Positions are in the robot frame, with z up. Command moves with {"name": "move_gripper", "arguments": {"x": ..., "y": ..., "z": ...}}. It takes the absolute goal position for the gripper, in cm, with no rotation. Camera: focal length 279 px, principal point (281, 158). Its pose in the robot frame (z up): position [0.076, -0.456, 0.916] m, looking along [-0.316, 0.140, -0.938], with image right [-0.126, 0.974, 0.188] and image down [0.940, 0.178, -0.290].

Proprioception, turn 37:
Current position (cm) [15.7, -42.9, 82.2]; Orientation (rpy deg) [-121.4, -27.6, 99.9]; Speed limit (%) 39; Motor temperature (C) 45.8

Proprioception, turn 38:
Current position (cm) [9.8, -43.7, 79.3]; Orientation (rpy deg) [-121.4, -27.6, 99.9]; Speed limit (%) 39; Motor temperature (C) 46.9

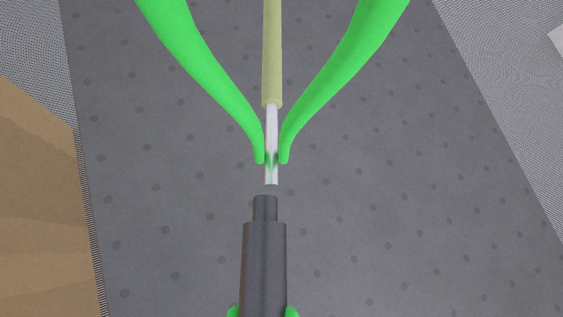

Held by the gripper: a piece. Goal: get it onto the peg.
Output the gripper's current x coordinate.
9.8
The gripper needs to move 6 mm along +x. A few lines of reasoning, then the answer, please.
Now at [9.8, -43.7, 79.3]
Move by [0.6, 0.0, 0.0]
x: 9.8 + 0.6 = 10.4
y: -43.7 + 0.0 = -43.7
z: 79.3 + 0.0 = 79.3
So: {"name": "move_gripper", "arguments": {"x": 10.4, "y": -43.7, "z": 79.3}}
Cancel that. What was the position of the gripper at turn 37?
[15.7, -42.9, 82.2]
